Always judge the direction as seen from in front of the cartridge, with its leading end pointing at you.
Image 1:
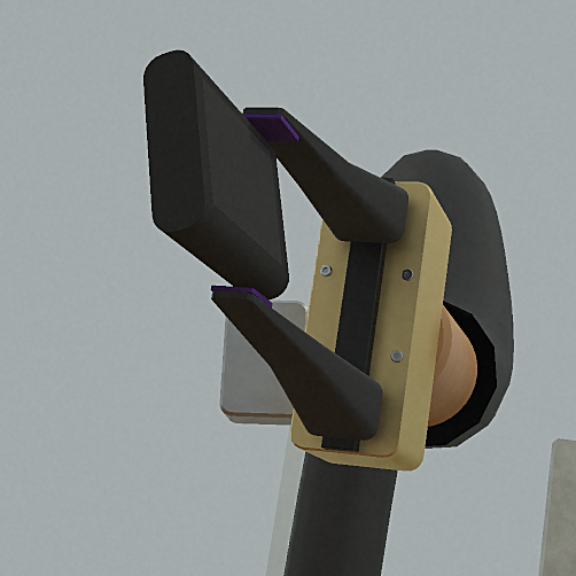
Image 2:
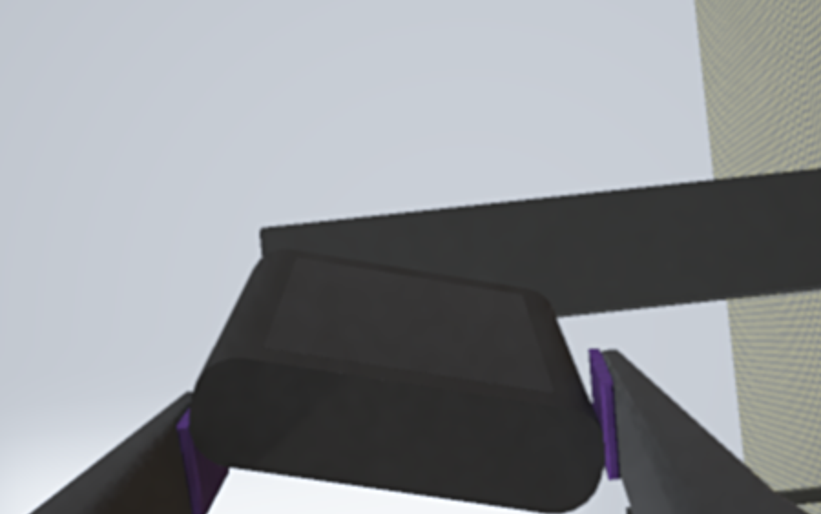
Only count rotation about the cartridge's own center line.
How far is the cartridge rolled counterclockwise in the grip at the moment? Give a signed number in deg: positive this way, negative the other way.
16
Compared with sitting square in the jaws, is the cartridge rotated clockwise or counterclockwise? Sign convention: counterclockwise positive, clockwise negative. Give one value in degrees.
16
